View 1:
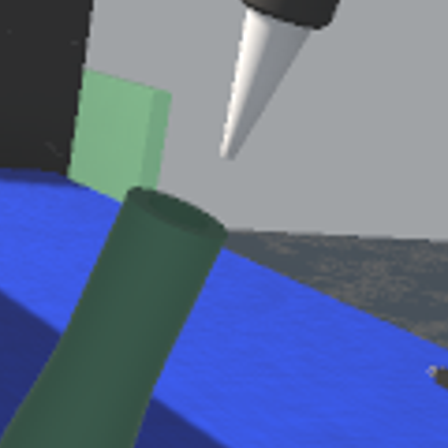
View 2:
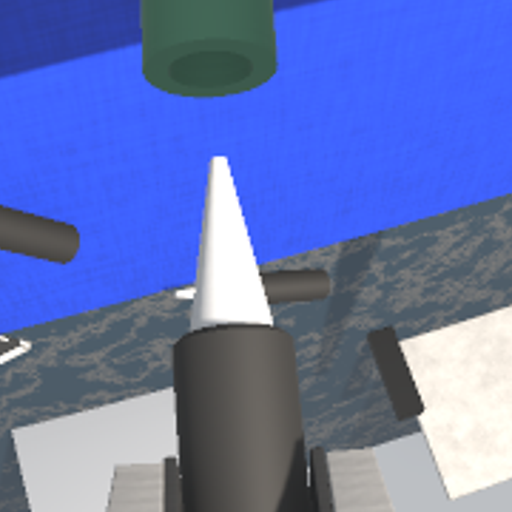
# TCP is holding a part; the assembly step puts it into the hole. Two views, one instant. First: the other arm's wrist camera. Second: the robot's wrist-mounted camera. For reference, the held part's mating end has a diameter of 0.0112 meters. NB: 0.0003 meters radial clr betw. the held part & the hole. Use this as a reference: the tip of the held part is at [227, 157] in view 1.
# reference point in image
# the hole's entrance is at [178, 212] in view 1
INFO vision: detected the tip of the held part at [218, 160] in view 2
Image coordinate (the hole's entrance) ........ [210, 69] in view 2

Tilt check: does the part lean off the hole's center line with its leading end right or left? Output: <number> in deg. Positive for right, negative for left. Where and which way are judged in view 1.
5

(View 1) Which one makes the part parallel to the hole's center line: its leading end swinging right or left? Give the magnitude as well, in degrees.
Left, 5°

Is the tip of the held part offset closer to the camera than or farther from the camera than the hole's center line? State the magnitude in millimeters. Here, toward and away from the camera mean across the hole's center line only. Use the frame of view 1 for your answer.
Farther, 3 mm

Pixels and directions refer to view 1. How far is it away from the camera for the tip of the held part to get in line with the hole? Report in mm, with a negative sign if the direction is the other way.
-3

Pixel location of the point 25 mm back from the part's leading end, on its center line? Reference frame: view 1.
[281, 16]

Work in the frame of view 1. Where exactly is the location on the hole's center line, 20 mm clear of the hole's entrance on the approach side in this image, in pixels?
[228, 106]

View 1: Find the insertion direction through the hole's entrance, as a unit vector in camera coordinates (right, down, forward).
[-0.35, 0.86, 0.37]

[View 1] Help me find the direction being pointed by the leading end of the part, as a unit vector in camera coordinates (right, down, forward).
[-0.27, 0.88, 0.39]

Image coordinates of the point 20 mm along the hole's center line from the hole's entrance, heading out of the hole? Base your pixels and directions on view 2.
[218, 208]

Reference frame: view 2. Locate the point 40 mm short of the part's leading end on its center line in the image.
[241, 451]

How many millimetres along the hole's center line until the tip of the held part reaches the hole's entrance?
12 mm

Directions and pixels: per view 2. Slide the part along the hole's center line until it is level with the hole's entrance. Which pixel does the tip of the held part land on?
[213, 83]

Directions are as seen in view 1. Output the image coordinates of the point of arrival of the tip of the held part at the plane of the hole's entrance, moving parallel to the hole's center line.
[198, 217]
